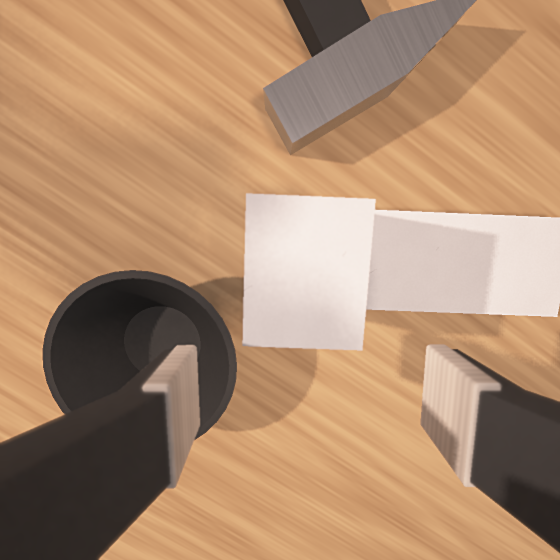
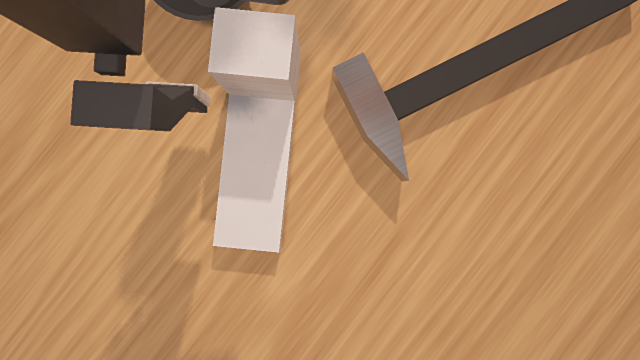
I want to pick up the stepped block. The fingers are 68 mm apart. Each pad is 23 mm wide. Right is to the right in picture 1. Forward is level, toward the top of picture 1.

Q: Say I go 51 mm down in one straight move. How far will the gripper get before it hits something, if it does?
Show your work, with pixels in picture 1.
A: Path of the gripper's tip: (310, 386) to (299, 331)
Height above the table: 77 mm to 26 mm
After 46 mm, a finger hits the bowl at (221, 318).
Answer: About 46 mm
